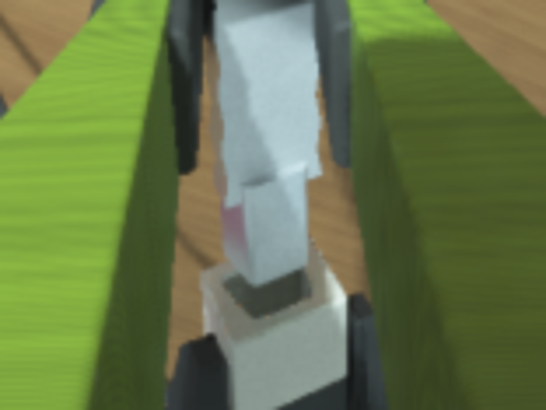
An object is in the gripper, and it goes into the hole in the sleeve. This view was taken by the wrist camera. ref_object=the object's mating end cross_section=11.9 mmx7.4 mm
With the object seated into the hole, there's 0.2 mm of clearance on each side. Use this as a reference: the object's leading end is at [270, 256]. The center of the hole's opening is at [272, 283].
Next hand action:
It's lined up and straight, so slide it straight in.
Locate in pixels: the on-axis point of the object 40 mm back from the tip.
[259, 7]
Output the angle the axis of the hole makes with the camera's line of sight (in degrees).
41 deg
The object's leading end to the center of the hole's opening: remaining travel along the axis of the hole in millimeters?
5.0 mm
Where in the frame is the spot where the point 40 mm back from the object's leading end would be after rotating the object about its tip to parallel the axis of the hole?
[259, 6]
